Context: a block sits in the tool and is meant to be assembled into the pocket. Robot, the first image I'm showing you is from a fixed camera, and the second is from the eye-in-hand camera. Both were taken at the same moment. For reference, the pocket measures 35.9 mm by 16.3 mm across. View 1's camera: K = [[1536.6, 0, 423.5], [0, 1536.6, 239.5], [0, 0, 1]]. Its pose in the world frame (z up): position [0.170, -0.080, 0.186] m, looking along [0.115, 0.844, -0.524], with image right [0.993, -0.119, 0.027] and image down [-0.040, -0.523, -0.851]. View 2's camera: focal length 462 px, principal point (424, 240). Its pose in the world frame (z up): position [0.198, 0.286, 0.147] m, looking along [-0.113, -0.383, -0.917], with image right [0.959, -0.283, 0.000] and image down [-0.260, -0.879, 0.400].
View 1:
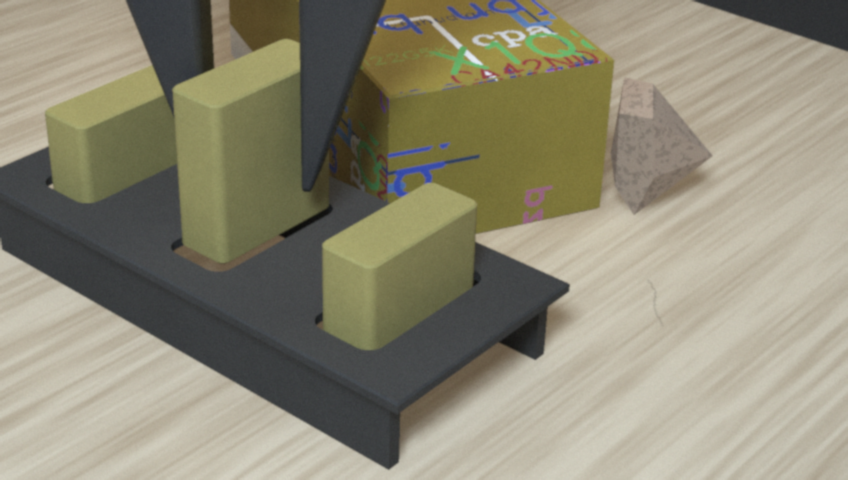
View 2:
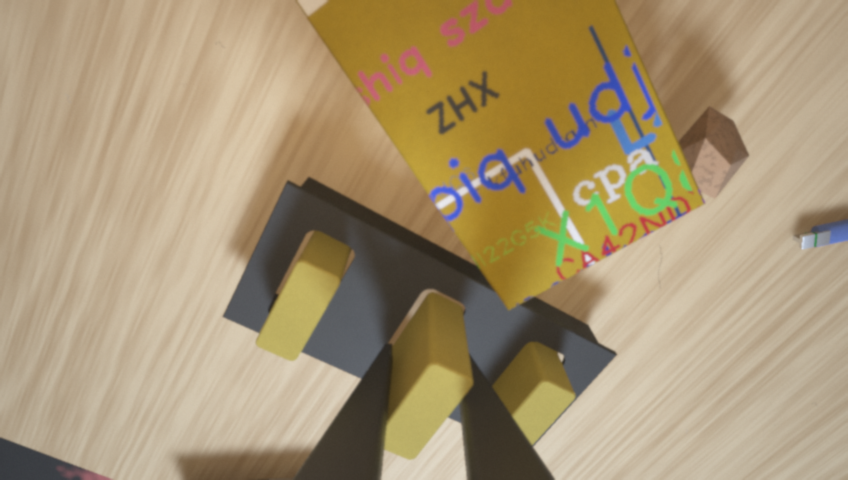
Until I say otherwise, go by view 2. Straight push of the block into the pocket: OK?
Yes. It's lined up and straight, so push it straight in.
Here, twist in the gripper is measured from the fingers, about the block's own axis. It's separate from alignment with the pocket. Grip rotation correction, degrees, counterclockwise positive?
+30.0°
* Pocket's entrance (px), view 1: (253, 227)
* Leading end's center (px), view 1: (257, 224)
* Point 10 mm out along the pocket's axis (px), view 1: (252, 185)
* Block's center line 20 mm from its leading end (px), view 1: (254, 140)
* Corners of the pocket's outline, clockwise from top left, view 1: (163, 246), (285, 183), (340, 208), (218, 275)
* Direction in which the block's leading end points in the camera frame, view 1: [-0.03, 0.85, 0.52]
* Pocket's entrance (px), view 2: (420, 336)
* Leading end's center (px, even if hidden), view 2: (422, 335)
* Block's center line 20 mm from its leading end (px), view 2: (422, 375)
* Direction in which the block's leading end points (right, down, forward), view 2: [0.00, -0.40, 0.92]
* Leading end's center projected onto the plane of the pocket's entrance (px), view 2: (422, 334)
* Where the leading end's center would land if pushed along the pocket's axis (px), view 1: (257, 225)
